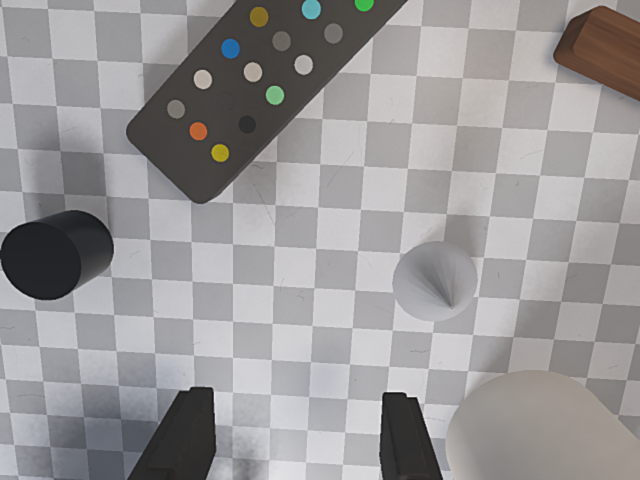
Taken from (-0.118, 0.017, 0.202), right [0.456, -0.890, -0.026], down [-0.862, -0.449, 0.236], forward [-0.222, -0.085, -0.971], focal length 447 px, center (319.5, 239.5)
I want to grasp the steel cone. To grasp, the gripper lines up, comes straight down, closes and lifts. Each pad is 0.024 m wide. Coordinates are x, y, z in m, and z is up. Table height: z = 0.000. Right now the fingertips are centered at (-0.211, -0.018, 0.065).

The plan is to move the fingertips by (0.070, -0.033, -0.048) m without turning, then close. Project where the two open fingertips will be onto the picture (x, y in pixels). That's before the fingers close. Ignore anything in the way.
(380, 255) and (516, 258)

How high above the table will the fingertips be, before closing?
0.017 m

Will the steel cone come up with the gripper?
No.
